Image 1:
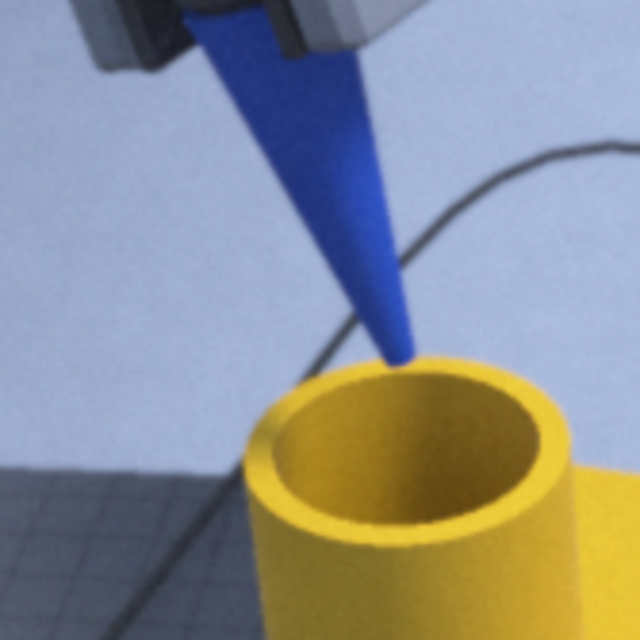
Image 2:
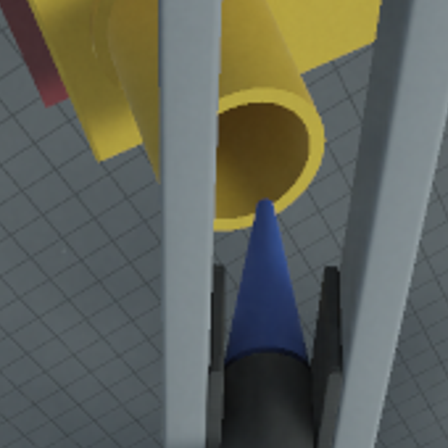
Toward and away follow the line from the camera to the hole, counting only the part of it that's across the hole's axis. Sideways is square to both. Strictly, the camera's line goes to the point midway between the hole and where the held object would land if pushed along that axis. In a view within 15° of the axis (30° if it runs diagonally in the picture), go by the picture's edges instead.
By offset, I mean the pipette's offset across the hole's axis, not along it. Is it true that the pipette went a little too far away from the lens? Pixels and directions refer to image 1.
No
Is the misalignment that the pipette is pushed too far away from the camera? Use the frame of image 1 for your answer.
No
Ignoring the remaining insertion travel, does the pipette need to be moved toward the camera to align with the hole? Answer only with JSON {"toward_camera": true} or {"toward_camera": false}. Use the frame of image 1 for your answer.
{"toward_camera": false}
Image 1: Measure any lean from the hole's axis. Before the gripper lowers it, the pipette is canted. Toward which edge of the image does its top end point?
Left
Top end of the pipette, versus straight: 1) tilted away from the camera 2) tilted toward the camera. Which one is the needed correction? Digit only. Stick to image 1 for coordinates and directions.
2
